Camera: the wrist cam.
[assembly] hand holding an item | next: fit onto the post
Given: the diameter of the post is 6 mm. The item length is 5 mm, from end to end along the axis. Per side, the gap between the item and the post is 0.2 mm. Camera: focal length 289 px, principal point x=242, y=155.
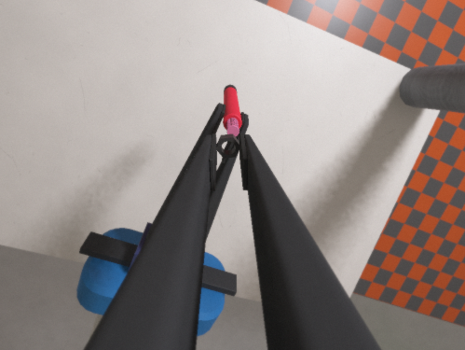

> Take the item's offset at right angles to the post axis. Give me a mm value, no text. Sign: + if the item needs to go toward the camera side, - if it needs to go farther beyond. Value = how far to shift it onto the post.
5
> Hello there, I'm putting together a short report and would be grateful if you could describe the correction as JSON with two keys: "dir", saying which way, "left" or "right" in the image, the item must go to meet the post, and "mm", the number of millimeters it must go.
{"dir": "right", "mm": 3}
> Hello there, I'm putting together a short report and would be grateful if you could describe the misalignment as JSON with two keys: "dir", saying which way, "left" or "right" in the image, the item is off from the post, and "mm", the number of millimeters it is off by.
{"dir": "left", "mm": 3}
